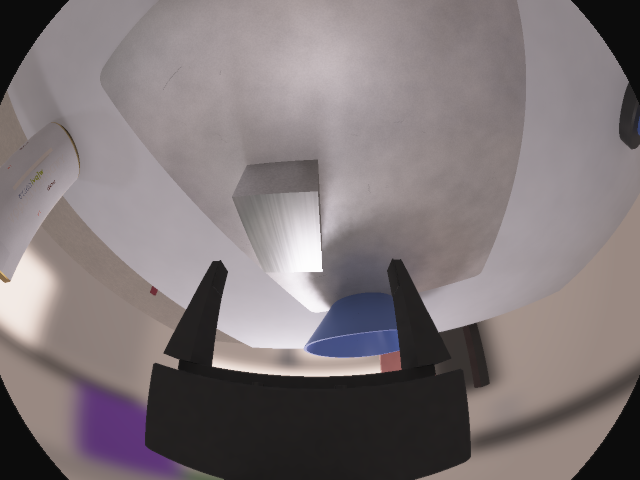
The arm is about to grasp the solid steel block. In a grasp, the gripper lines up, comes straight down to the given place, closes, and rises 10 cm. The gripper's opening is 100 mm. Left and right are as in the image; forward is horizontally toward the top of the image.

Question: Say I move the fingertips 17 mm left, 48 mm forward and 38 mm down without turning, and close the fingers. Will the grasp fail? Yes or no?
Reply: Yes

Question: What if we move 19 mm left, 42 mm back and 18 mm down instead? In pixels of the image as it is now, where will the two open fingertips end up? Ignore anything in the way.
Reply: (226, 274) and (347, 275)

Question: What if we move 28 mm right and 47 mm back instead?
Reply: (280, 299) and (407, 295)
